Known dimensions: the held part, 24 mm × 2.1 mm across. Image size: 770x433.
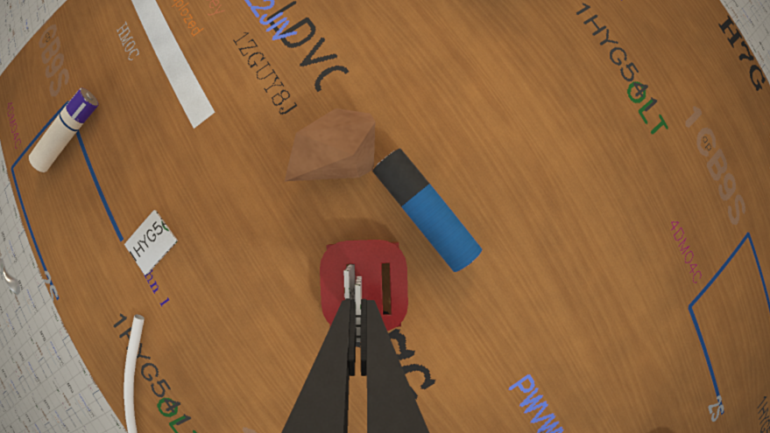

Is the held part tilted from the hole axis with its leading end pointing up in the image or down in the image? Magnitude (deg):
down, 1.0°
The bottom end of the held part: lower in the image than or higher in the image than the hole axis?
lower
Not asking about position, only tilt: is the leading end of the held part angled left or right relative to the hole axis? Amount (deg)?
left, 3.0°
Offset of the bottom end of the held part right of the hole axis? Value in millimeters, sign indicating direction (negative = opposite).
-12.9
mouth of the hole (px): (386, 289)
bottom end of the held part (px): (359, 300)
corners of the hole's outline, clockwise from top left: (381, 263), (389, 262), (391, 315), (382, 315)
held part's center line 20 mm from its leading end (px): (358, 308)
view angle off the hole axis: 9.7°
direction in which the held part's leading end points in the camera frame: [0.00, 0.08, 1.00]
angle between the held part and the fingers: 29.3°
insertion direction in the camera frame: [0.05, 0.06, 1.00]
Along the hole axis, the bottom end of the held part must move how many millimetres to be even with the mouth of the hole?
Unclear from nearly end-on: about 0 to 11 mm. A side view would settle it.
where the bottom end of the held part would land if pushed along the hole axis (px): (359, 300)
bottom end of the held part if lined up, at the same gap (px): (386, 289)
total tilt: 3.2°
